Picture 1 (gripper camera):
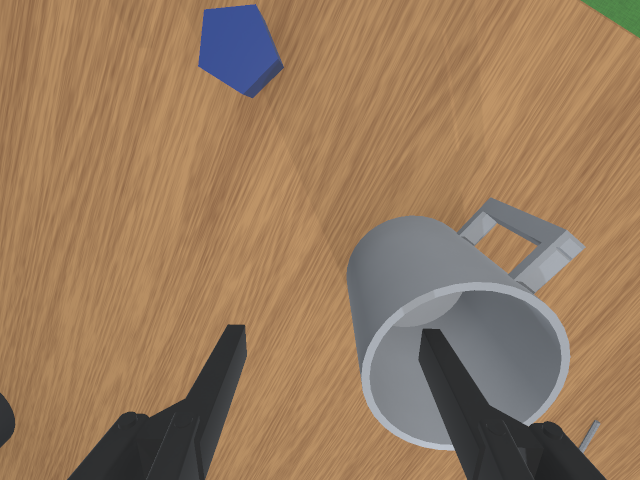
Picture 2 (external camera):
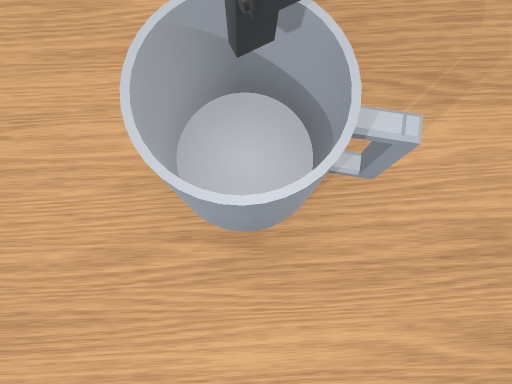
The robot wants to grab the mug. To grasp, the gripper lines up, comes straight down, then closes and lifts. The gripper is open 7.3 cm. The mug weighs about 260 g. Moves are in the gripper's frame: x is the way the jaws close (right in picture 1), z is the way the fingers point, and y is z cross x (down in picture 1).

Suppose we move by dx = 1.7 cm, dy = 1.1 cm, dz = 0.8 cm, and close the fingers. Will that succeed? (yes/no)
yes

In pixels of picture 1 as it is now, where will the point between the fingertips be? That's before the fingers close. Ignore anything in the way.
(368, 353)

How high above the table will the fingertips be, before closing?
8.8 cm

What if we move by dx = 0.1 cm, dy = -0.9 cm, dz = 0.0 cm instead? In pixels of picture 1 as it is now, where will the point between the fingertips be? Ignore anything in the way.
(336, 325)

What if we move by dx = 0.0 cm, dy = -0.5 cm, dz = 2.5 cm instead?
(332, 302)

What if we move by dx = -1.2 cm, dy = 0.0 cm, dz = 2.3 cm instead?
(306, 313)

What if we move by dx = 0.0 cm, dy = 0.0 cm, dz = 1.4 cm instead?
(332, 324)
